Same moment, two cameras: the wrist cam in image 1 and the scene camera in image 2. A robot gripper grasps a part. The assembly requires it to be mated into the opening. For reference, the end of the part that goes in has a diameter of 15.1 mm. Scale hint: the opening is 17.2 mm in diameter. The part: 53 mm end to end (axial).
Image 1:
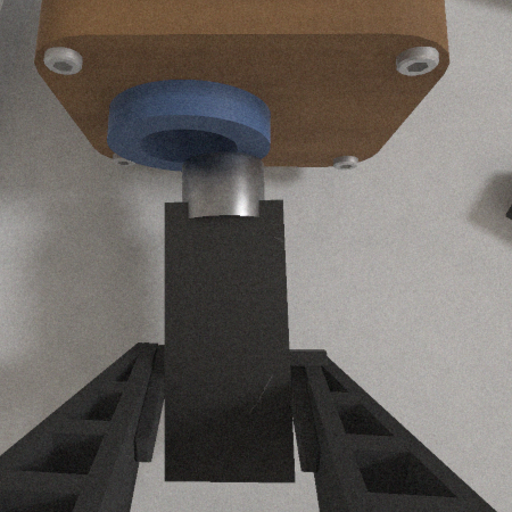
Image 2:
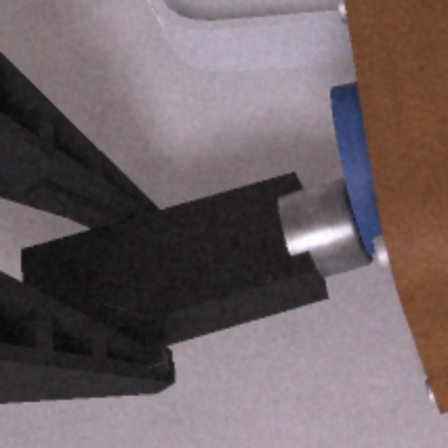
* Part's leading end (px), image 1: (222, 162)
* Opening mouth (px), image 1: (188, 147)
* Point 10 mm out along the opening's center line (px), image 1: (186, 203)
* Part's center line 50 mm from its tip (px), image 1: (228, 450)
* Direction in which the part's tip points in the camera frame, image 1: [-0.01, -0.98, 0.18]
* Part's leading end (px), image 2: (359, 220)
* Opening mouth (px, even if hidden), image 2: (352, 171)
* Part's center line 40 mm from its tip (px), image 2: (118, 290)
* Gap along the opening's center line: 1 mm
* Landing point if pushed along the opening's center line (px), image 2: (363, 219)
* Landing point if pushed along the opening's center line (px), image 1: (222, 159)
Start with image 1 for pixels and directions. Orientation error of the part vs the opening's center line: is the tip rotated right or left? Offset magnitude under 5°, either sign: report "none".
none
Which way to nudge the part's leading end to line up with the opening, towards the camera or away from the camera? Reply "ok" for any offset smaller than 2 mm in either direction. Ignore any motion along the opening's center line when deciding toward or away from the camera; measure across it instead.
Towards
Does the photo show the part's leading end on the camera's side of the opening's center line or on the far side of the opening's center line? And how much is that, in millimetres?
Far side, 6 mm
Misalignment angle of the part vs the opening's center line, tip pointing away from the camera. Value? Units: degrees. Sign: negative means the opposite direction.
-3
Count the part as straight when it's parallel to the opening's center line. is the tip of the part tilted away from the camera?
no
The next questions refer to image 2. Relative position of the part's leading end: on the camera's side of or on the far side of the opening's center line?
Far side
